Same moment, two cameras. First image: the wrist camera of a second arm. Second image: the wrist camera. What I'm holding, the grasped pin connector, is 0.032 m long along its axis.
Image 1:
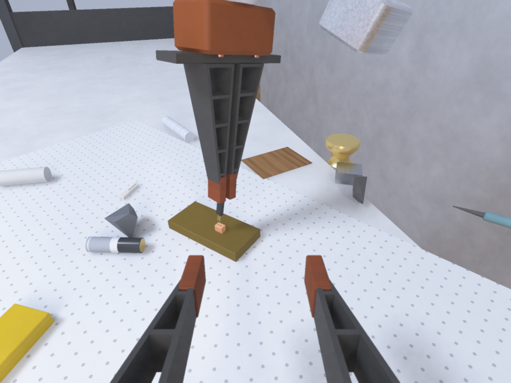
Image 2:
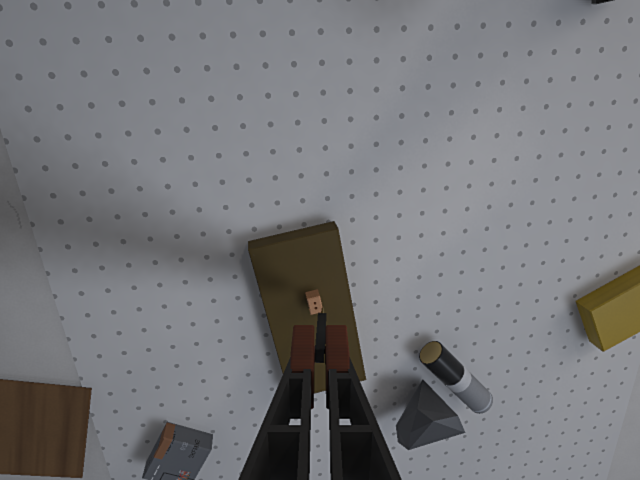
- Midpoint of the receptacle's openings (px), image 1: (219, 225)
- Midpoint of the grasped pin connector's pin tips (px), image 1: (218, 220)
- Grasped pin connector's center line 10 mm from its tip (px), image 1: (219, 211)
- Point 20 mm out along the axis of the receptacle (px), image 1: (218, 208)
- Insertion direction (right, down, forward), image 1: [0.01, 0.83, 0.56]
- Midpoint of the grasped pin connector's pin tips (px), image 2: (322, 311)
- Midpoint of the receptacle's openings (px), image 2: (315, 305)
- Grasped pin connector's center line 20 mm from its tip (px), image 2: (320, 337)
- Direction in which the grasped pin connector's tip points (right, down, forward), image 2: [0.04, -0.34, 0.94]
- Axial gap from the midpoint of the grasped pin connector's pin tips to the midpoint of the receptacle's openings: 7.6 mm
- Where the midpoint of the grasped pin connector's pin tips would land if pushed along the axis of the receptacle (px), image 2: (319, 302)
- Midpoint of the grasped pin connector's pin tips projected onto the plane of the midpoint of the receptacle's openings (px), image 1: (219, 226)

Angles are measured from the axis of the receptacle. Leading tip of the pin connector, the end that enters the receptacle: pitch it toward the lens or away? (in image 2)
Toward the lens

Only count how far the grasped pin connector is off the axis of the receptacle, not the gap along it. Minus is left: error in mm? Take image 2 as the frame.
2.3 mm

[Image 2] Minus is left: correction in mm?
-2.3 mm

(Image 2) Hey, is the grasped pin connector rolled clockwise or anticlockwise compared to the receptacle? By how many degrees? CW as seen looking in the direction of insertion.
Hard to tell from this view: probably between 35.0° clockwise and 1.0° clockwise. A closer look or another angle would help.

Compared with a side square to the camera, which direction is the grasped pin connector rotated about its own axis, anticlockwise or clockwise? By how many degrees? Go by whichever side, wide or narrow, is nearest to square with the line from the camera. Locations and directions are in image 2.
Hard to tell from this view: probably between 7.0° clockwise and 27.0° anticlockwise. A closer look or another angle would help.

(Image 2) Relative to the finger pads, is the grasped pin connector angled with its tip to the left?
No

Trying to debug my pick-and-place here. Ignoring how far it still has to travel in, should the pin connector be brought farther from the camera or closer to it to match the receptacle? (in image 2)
Farther

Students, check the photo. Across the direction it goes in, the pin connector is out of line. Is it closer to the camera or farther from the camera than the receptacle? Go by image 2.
Closer

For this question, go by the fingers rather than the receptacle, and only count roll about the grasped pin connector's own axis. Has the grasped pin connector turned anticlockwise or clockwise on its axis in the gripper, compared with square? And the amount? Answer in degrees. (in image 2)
Can't tell exactly from this view: somewhere between 14.0° clockwise and 20.0° anticlockwise. A closer look or another angle would help.

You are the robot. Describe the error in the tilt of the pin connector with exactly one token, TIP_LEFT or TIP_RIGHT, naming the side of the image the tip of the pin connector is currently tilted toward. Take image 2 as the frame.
TIP_RIGHT

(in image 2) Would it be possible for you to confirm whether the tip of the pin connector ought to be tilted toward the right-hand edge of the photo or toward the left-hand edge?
It ought to be tilted toward the left-hand edge.

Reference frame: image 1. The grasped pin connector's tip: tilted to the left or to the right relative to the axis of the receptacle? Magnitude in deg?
Left, 9.8°

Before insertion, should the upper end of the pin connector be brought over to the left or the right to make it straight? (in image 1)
left
